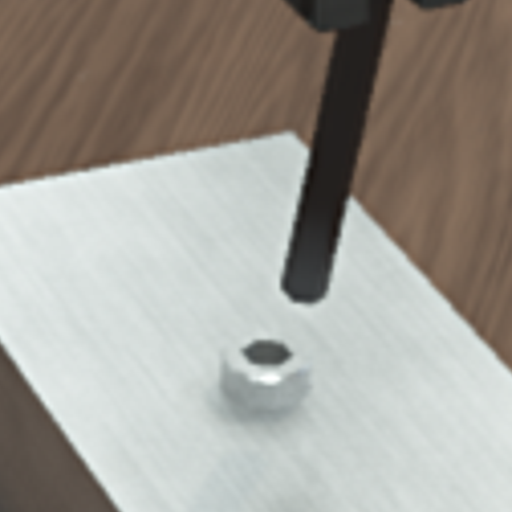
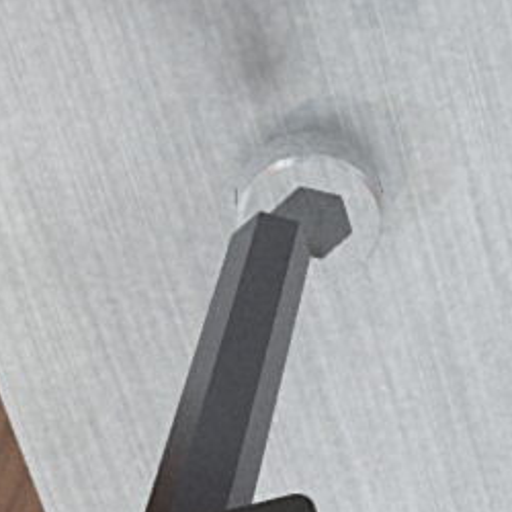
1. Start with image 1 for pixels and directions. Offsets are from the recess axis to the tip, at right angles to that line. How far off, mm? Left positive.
-3.8 mm

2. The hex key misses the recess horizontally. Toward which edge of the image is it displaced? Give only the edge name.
right

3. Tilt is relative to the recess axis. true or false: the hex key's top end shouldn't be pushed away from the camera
true

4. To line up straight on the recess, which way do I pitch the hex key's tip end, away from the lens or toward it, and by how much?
Away from the lens, 2°

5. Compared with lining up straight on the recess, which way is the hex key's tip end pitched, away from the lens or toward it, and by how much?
Toward the lens, 2°

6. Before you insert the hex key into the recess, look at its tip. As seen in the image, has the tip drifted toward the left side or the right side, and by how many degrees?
The left side, 9 degrees

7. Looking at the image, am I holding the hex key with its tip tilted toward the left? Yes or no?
Yes

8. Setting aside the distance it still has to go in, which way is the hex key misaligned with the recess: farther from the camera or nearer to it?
Nearer

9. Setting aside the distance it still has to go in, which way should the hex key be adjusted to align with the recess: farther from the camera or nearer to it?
Farther

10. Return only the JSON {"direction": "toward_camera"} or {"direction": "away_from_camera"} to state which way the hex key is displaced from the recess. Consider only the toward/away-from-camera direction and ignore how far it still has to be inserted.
{"direction": "toward_camera"}
